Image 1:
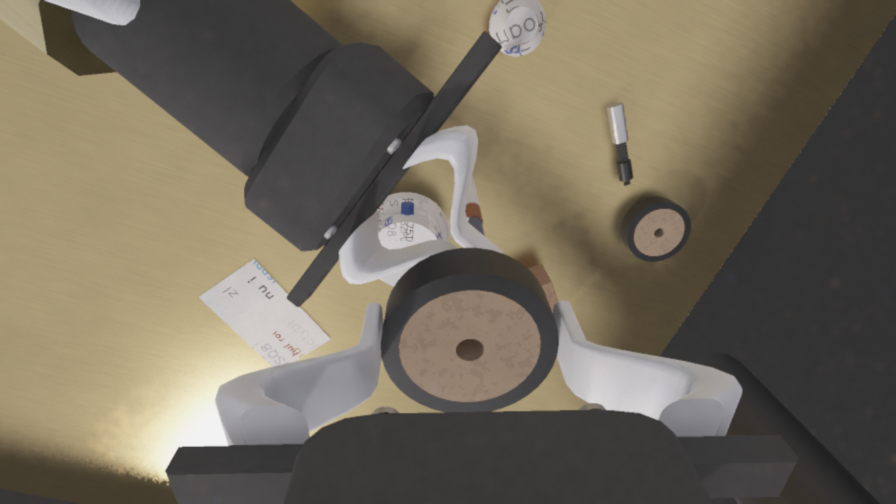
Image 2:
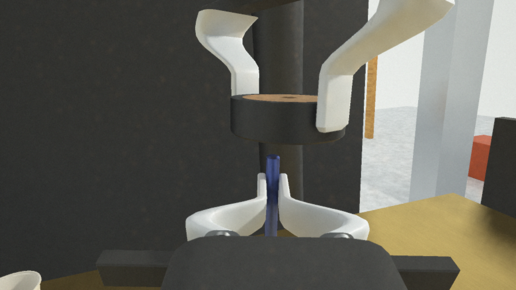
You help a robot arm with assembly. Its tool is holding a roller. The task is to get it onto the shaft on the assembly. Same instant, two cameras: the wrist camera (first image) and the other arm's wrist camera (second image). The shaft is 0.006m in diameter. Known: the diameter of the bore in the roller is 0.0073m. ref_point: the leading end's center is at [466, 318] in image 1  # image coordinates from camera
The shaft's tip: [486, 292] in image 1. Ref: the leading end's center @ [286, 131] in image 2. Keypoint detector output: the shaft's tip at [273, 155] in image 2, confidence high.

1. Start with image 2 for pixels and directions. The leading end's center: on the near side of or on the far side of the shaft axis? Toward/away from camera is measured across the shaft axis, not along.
Near side
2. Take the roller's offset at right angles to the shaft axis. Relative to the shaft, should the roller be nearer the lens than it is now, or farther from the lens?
Farther
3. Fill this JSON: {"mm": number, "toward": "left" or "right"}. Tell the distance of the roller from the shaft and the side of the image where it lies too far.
{"mm": 5.3, "toward": "right"}
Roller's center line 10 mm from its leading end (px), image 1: [469, 340]
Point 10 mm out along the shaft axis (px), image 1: [490, 311]
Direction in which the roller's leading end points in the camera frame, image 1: [-0.03, -0.47, 0.88]
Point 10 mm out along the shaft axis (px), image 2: [273, 133]
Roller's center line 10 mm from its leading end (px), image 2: [287, 107]
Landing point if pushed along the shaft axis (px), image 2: [285, 158]
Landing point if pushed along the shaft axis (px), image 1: [464, 295]
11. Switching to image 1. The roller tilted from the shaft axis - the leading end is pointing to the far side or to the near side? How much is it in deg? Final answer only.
0°
